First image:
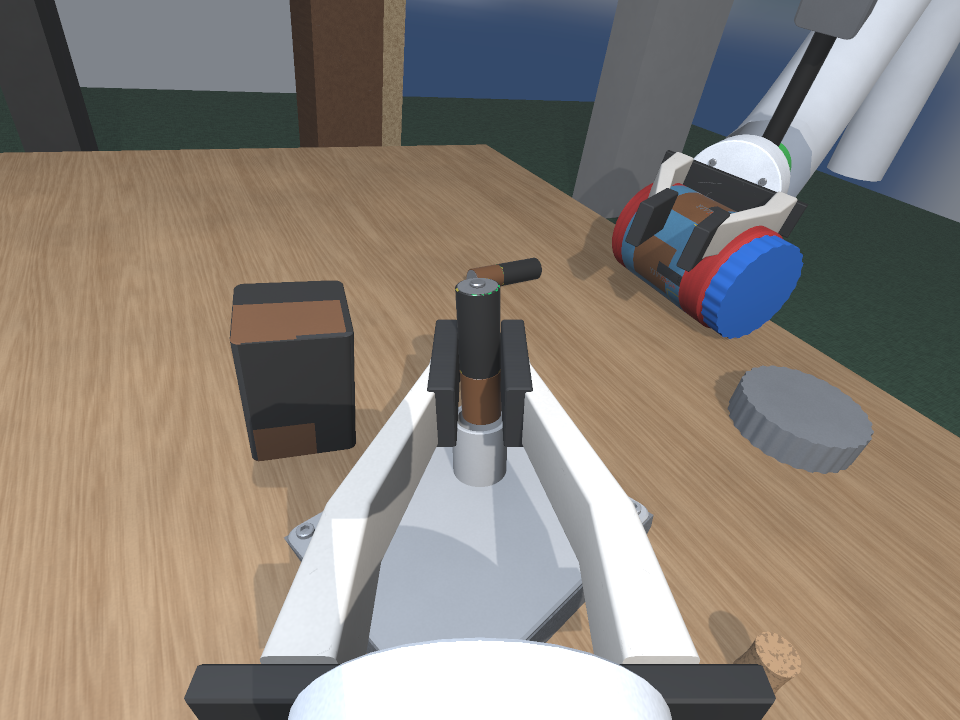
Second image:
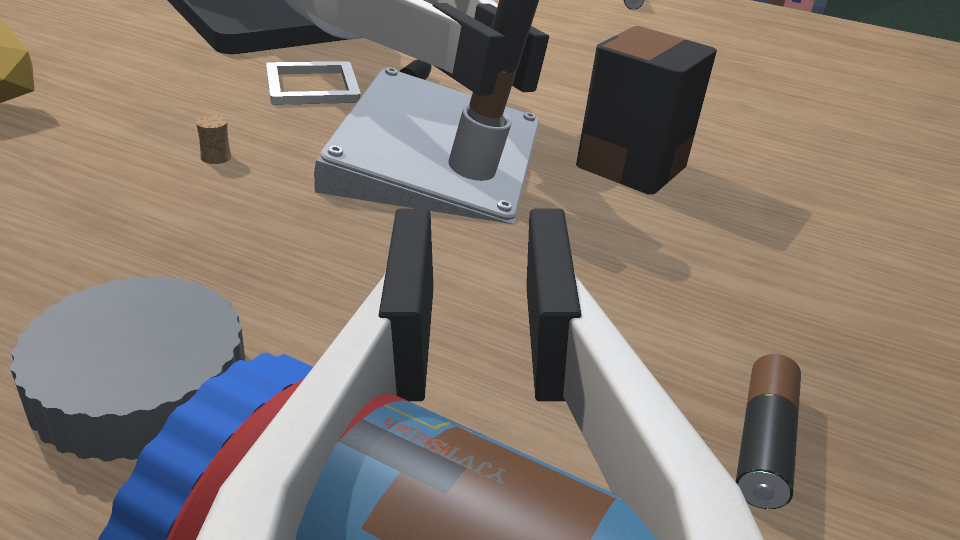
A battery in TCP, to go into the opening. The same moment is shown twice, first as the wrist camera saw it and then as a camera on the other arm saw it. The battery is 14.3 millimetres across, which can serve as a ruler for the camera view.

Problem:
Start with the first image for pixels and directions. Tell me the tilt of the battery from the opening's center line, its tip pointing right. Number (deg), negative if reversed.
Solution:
+2
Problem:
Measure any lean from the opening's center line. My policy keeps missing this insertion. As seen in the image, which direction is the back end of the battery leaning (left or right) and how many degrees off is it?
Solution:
Left, 2 degrees
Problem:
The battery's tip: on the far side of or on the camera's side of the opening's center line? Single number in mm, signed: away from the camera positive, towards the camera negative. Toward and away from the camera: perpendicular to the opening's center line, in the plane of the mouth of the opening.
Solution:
-1.1
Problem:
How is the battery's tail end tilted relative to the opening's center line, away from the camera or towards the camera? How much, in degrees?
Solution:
1 degree towards
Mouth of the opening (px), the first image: [479, 416]
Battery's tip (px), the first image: [481, 413]
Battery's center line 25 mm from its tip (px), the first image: [479, 354]
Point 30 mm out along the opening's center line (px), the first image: [479, 343]
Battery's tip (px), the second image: [485, 110]
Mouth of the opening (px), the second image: [487, 115]
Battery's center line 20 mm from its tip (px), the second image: [499, 64]
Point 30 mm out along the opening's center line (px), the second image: [508, 46]
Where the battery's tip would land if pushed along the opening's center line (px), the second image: [484, 114]
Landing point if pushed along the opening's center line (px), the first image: [481, 418]
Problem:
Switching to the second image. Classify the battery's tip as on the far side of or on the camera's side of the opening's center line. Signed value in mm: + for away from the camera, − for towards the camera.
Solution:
+0.3
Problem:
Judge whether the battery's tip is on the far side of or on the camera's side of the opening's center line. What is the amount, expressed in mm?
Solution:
0.3 mm to the far side
